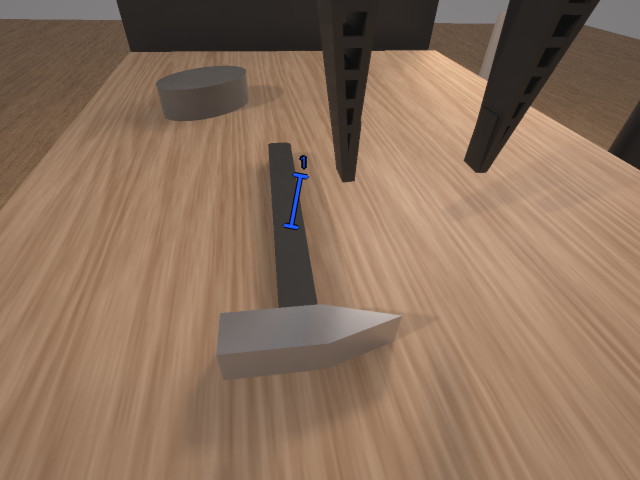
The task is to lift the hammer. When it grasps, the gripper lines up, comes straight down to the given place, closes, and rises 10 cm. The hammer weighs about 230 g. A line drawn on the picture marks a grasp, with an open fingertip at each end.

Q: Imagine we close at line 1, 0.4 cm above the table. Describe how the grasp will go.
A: A finger hits the hammer on the way in.
